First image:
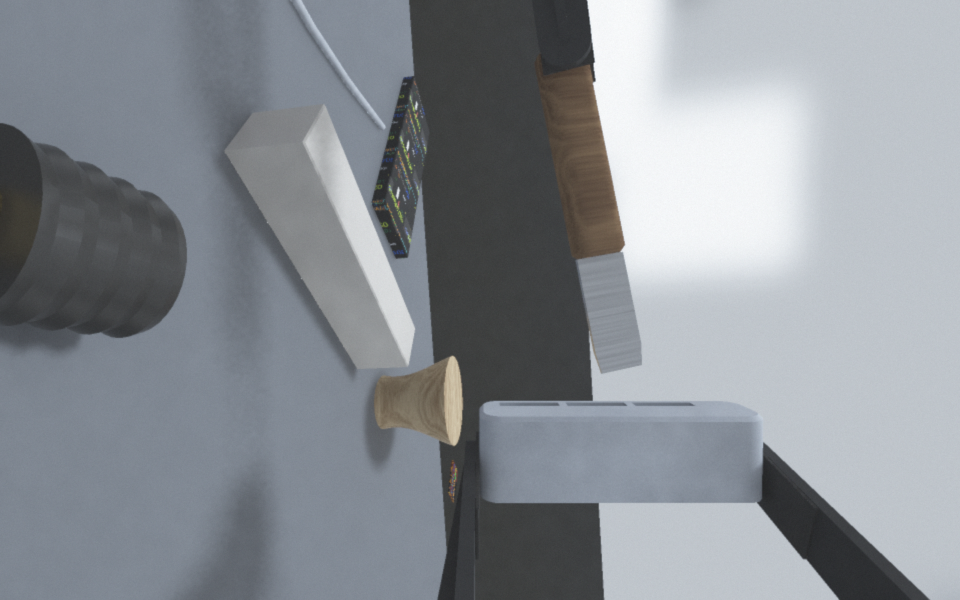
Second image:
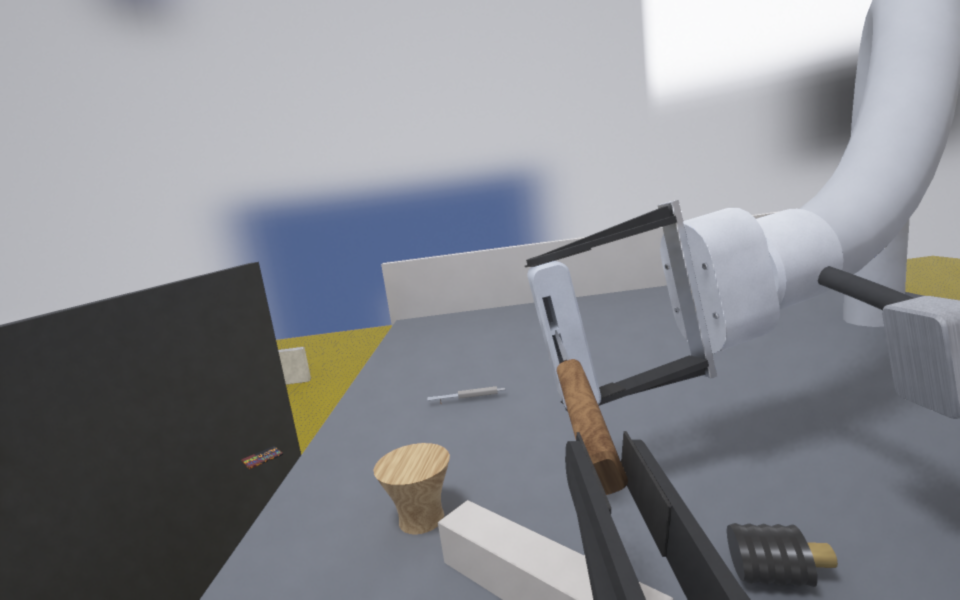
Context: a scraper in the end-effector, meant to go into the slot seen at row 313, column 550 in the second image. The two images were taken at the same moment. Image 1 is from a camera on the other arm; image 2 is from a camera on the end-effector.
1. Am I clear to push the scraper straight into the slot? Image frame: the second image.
Not yet. Swing the scraper's rear end 11° toward the top of the picture, pivoting on its tip. Twist it 10° clockwise, as seen from its rear end. Shift the scraper 4 mm to the left and 15 mm toward the top of the picture. Then guide it straight in.

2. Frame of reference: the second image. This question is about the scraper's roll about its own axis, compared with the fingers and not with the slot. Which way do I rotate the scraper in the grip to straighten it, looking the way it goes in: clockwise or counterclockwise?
clockwise

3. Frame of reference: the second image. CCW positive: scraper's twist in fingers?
+25°

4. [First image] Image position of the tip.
(621, 369)

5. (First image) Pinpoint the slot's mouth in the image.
(662, 404)

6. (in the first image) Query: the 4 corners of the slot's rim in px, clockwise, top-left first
(630, 402), (689, 402), (695, 406), (635, 406)

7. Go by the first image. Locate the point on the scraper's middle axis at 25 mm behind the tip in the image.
(608, 301)

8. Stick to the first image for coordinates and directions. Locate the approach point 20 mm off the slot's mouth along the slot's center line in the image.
(663, 349)

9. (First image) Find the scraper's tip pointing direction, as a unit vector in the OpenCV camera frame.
[0.19, 0.98, -0.03]

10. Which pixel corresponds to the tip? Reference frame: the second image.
(560, 341)

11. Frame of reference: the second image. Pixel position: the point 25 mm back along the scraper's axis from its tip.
(566, 359)

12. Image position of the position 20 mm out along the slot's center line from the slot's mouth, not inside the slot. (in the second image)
(555, 318)

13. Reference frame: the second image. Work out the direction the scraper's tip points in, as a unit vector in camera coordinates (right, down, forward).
[0.02, -0.32, 0.95]

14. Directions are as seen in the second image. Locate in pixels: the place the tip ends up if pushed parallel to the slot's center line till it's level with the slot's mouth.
(557, 336)

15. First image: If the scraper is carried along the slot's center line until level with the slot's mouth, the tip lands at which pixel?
(621, 404)
